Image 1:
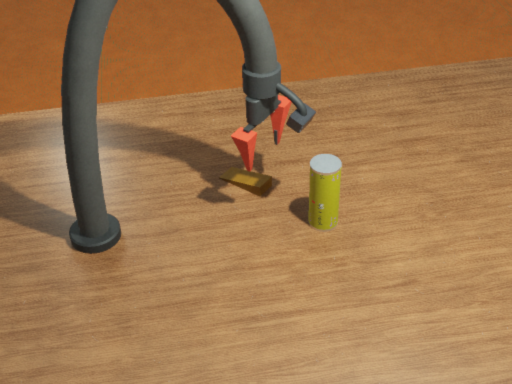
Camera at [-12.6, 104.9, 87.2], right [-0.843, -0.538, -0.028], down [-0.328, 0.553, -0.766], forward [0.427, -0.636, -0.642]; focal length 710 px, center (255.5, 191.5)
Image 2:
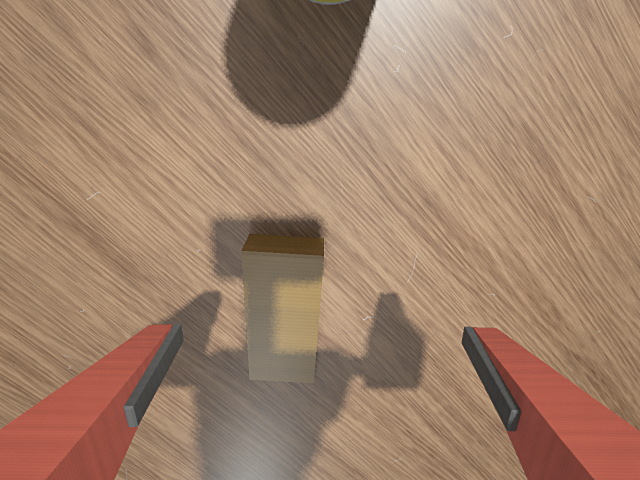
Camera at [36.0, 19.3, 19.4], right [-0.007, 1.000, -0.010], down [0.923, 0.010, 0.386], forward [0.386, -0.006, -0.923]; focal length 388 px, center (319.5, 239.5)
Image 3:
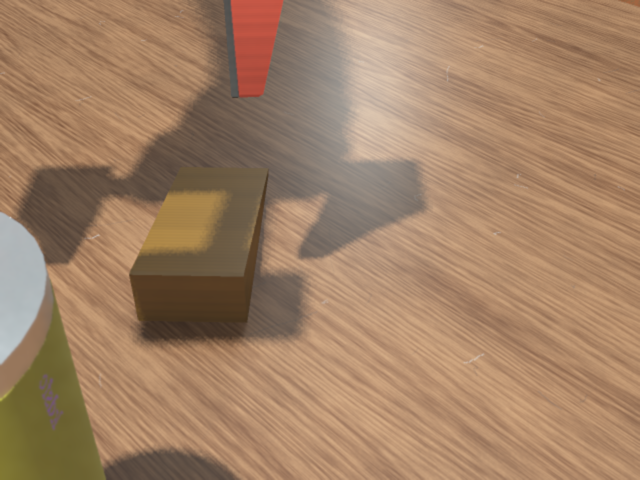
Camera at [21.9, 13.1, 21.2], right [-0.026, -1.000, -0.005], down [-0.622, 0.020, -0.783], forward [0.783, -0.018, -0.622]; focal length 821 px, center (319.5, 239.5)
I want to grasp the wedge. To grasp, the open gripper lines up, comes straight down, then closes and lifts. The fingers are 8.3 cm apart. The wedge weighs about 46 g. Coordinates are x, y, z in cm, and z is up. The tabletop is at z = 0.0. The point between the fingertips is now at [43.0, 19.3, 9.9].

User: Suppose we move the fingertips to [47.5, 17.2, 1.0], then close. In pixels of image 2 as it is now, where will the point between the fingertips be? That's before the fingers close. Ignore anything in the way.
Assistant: [284, 303]

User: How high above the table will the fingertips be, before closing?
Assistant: 1.0 cm

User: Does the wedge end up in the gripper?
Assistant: Yes

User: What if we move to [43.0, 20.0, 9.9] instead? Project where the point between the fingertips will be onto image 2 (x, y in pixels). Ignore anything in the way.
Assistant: [348, 333]

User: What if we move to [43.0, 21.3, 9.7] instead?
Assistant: [390, 331]

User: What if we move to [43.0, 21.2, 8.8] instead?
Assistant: [382, 313]

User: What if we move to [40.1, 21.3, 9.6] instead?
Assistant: [396, 243]

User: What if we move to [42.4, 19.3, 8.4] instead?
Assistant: [322, 292]

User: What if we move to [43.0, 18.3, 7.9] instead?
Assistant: [293, 298]

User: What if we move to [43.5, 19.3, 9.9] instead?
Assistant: [322, 348]
